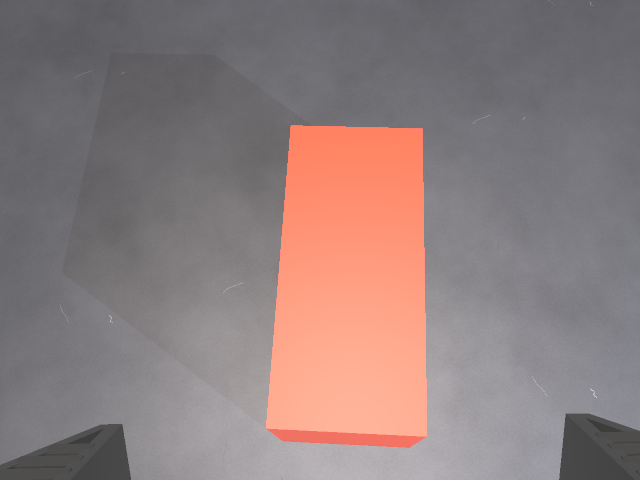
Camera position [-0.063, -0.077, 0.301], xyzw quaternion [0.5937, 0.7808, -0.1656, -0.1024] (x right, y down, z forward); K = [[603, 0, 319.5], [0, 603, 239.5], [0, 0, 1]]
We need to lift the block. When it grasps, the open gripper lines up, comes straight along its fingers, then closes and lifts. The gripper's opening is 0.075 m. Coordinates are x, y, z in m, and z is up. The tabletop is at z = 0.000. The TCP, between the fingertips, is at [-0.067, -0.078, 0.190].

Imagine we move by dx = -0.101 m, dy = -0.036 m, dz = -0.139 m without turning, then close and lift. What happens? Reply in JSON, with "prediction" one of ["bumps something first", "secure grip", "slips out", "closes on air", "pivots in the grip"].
{"prediction": "bumps something first"}

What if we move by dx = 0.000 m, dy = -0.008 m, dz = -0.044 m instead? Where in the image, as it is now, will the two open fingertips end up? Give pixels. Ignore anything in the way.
[156, 462] and [465, 455]

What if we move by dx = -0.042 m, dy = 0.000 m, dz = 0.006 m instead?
[203, 238] and [602, 225]

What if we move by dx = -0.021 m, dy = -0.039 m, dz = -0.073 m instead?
[117, 367] and [361, 361]
